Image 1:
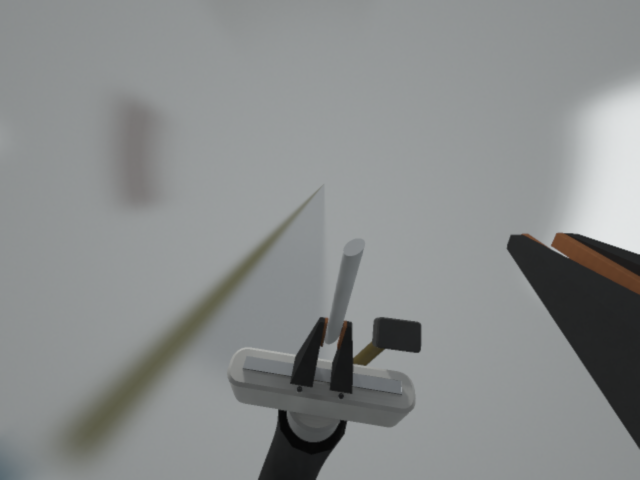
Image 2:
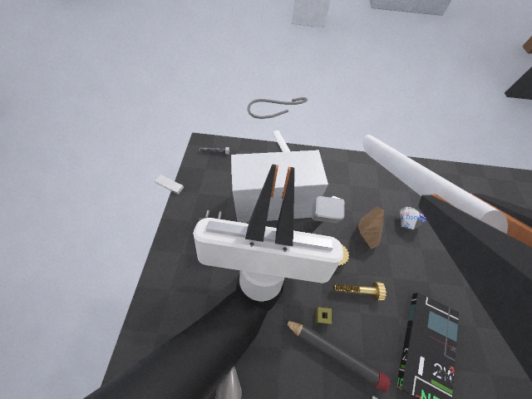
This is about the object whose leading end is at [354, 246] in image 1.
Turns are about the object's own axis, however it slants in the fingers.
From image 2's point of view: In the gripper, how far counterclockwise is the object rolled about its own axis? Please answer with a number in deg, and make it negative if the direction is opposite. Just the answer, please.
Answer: +32
